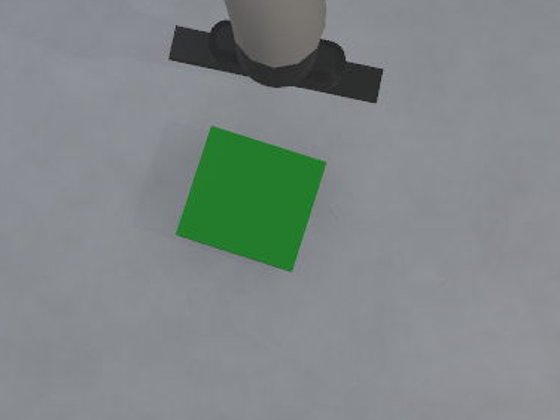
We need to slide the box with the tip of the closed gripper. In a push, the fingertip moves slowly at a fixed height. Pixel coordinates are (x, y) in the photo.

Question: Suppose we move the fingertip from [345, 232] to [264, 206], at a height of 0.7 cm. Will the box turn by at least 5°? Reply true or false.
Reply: false
